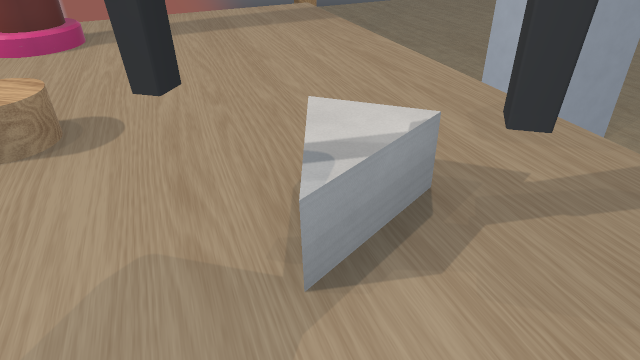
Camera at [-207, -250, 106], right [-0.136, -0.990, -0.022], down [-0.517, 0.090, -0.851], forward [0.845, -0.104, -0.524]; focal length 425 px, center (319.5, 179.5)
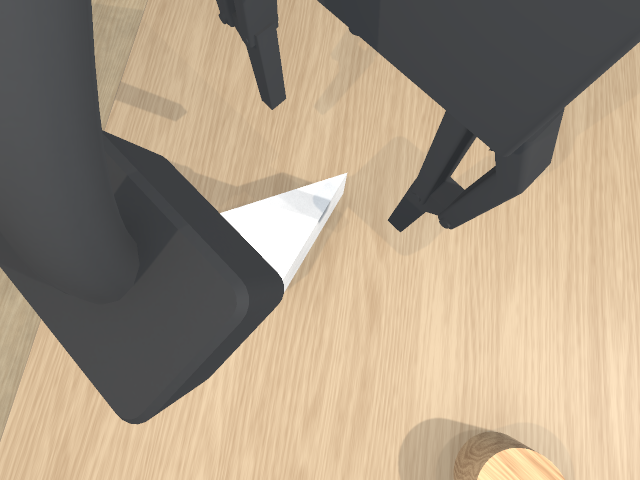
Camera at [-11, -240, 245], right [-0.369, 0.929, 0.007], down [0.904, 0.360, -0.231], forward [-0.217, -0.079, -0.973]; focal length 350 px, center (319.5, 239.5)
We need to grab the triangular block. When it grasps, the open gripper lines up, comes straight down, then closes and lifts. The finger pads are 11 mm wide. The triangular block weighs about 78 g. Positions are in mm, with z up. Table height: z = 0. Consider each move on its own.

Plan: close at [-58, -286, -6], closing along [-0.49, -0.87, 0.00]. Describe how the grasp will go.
A finger hits the table on the way in.

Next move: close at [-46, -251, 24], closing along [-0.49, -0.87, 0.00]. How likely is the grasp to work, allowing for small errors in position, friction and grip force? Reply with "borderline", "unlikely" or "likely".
unlikely

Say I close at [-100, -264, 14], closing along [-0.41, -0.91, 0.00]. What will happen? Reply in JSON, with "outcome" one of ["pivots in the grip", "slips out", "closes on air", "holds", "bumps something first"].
{"outcome": "holds"}
